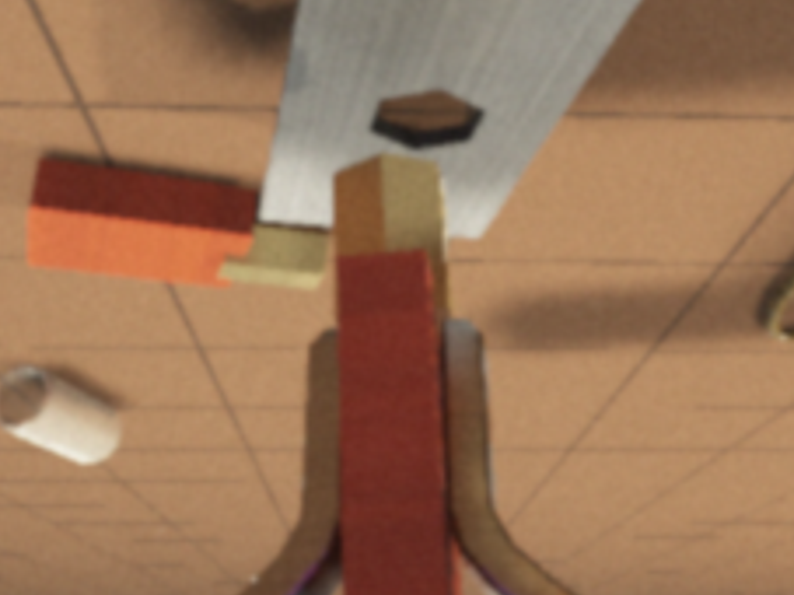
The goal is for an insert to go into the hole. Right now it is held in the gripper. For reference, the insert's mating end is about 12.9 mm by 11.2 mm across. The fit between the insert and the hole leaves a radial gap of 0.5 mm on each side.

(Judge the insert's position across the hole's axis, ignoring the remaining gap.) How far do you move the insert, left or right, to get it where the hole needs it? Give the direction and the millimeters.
4 mm right

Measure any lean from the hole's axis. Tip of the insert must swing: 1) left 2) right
2

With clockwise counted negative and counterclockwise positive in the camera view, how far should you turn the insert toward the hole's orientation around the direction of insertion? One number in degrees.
-18°

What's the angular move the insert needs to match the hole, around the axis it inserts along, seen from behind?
18 degrees clockwise

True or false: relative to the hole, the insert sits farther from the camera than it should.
False
